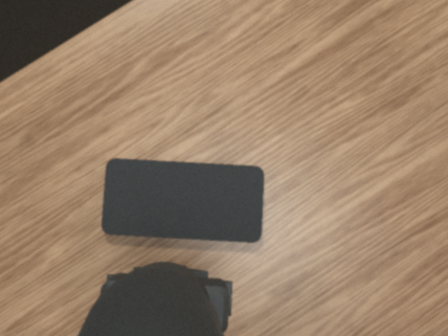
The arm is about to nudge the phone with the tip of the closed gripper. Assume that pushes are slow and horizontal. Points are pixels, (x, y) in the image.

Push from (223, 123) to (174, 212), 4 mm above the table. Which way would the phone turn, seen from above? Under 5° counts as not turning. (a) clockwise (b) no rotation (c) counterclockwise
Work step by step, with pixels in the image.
In the image, it goes mostly down.
The center of mass is at (183, 200).
The push's line passes through the center of mass.
Pushing down, through the center of mass, slides it with almost no turn.
Answer: b
